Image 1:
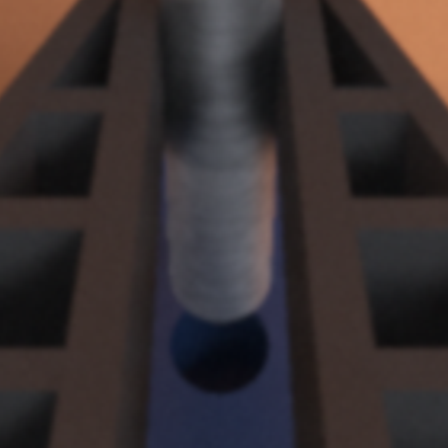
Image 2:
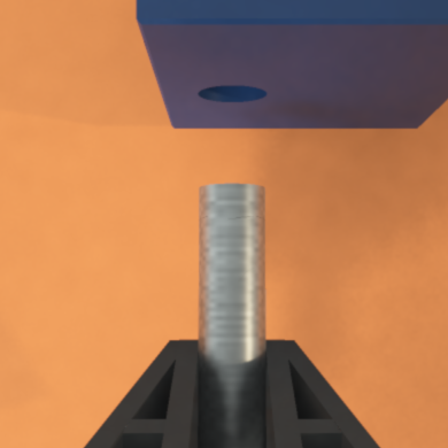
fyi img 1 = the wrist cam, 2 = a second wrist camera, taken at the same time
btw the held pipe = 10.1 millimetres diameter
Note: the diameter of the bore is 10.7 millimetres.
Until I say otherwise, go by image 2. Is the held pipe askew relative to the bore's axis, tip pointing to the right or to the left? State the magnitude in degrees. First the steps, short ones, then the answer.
Tip at (232, 188)
30 mm back along its center line: (232, 389)
If it were straight, that would be at (232, 389)
The difference has a component of 0.0 px to the right
At about 6.79 px/mm, that's 0.0 / 6.79 = 0.0 mm
Its back end leans asin(0.0 / 30) = 0° that way
Answer: 0 degrees

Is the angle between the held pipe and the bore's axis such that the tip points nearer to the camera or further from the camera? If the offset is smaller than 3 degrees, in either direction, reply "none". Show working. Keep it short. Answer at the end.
Tip at (232, 188)
30 mm back along its center line: (232, 389)
If it were straight, that would be at (232, 389)
The difference has a component of 0.0 px further from the camera
At about 0.64 px/mm, that's 0.0 / 0.64 = 0.0 mm
Its back end leans asin(0.0 / 30) = 0° that way
Answer: none

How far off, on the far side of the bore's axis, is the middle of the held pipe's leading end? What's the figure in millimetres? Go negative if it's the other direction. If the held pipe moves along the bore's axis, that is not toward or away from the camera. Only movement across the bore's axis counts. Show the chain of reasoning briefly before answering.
Image 2: tip at (232, 188), bore at (232, 94)
Image 1: tip at (220, 273), bore at (219, 344)
Let g be the gap along the axis, d the offset away from image 2's camera, and s the offset to the right in image 2
s ≈ -0.1 mm
In image 2 it looks 14.2 mm out along the axis: 0.97 g + 0.24 d = 14.2
In image 1 it looks 6.5 mm out along the axis: 0.45 g + 0.89 d = 6.5
Solving: g = 14.7 mm, d = -0.1 mm
Answer: -0.1
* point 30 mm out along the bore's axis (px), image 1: (219, 186)
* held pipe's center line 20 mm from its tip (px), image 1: (220, 159)
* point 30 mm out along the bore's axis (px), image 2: (232, 289)
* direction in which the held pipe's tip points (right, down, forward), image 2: [0.00, -0.99, 0.13]
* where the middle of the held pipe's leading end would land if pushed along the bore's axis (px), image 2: (232, 94)
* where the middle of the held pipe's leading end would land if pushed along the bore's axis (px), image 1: (220, 345)
